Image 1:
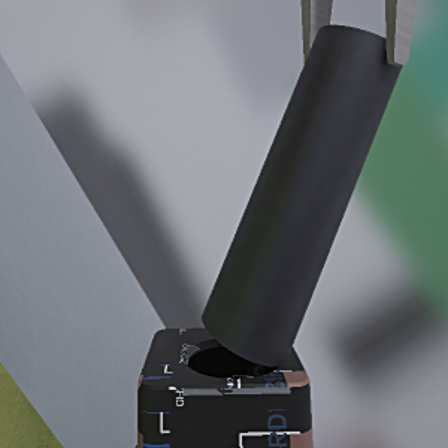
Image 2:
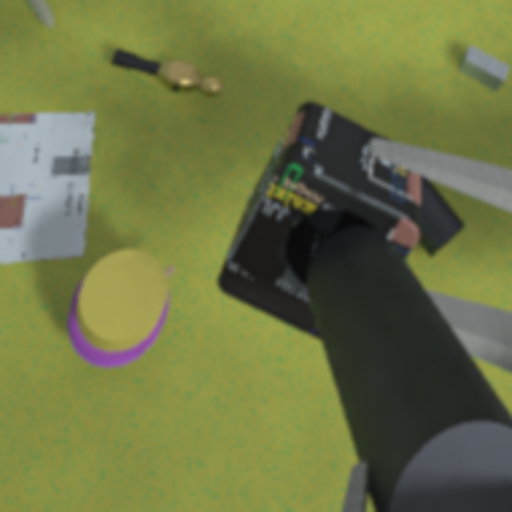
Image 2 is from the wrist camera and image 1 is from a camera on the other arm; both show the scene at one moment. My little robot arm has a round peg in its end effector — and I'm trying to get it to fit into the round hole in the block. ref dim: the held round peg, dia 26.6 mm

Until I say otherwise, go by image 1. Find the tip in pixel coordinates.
(243, 335)
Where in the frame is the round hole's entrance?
(233, 355)
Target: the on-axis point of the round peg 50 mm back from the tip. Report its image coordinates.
(308, 174)
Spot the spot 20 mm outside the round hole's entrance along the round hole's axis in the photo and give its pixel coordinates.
(231, 285)
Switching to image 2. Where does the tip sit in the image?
(355, 279)
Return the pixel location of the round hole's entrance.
(332, 256)
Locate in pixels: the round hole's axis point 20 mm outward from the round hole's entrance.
(322, 310)
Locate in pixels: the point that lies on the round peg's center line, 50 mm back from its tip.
(402, 374)
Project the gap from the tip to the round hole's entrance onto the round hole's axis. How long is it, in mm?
7.9 mm
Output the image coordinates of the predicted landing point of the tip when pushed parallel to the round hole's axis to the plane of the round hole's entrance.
(358, 258)
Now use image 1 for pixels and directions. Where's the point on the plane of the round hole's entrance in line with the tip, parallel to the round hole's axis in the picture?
(244, 365)
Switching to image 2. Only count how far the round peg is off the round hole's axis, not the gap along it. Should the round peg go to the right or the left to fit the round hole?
It should go to the left.
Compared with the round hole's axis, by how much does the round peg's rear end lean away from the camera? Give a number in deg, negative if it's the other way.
-21
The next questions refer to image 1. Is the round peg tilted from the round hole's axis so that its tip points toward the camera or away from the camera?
Away
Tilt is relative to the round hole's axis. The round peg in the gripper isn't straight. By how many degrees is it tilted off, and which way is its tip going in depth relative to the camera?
5°, tip away from the camera
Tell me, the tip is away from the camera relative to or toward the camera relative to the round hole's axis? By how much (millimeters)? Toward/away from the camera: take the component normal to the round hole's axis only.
Toward, 6.5 mm
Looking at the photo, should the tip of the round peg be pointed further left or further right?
It should be pointed further right.
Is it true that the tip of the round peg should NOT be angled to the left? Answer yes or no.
yes
